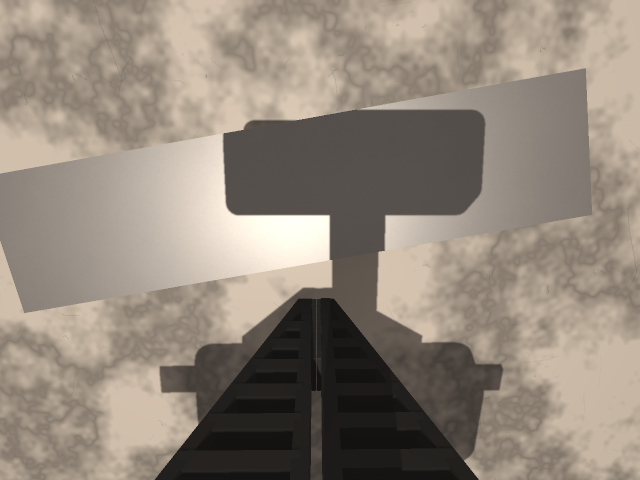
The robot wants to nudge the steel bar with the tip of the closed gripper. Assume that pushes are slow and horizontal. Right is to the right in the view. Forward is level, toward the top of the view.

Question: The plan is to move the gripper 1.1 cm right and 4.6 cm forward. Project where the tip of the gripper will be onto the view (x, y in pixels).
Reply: (348, 187)

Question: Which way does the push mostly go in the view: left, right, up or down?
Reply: up

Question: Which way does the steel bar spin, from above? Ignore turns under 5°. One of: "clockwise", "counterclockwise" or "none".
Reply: counterclockwise

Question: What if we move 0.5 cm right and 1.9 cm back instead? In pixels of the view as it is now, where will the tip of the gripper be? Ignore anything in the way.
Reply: (329, 361)

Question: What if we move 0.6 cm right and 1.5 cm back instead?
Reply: (332, 351)

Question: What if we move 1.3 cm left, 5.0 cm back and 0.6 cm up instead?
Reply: (281, 447)

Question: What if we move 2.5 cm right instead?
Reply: (384, 313)

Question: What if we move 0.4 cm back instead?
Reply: (316, 323)

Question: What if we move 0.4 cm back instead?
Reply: (316, 324)
